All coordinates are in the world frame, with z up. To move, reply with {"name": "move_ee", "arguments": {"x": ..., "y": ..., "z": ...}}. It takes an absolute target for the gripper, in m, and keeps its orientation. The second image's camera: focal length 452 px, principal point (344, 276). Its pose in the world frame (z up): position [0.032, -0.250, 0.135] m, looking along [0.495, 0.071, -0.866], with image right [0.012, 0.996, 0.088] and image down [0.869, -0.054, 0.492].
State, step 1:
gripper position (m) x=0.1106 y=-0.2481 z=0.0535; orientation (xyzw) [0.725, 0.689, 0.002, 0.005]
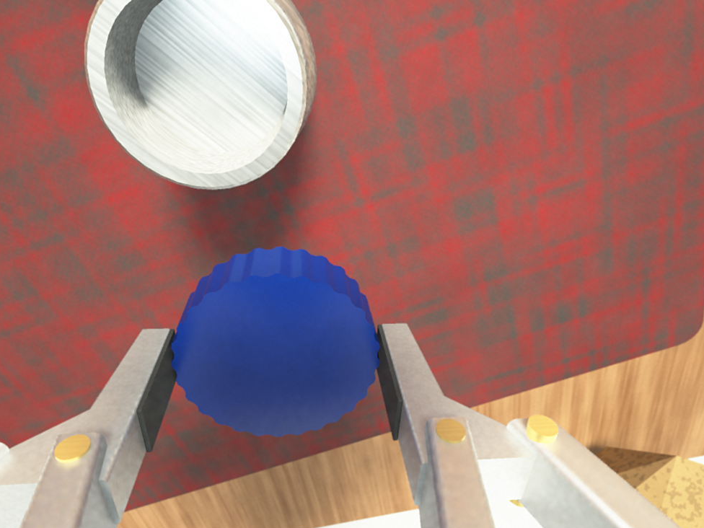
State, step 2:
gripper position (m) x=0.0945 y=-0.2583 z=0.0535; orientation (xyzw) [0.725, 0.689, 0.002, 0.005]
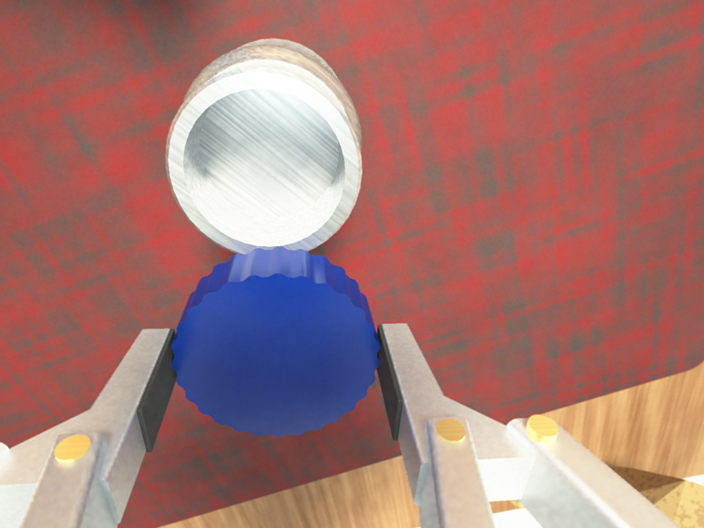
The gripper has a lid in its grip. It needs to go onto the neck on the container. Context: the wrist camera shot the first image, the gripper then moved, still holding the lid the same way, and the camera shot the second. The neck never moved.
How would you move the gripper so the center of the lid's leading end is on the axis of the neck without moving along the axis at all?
{"name": "move_ee", "arguments": {"x": 0.0571, "y": -0.2580, "z": 0.0535}}
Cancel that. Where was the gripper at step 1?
x=0.1106 y=-0.2481 z=0.0535
